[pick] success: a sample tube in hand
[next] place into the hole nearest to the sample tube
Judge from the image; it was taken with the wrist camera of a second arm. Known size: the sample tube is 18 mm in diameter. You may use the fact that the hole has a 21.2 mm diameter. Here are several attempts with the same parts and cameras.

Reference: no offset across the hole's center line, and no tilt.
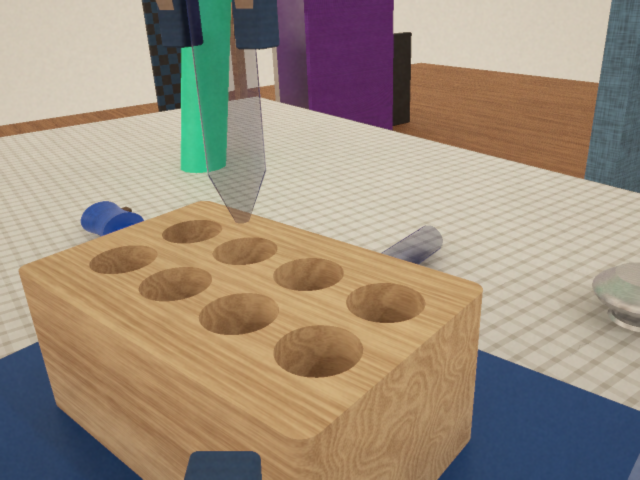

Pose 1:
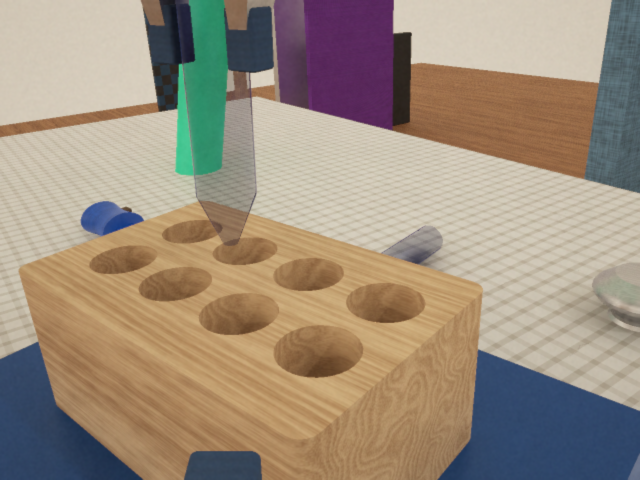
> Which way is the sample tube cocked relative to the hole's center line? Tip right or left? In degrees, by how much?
2 deg left

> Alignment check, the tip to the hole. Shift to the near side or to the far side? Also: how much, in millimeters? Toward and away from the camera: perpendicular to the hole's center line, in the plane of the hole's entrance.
7.7 mm to the far side
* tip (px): (230, 242)
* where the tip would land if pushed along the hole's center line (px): (232, 262)
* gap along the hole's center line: 6.7 mm
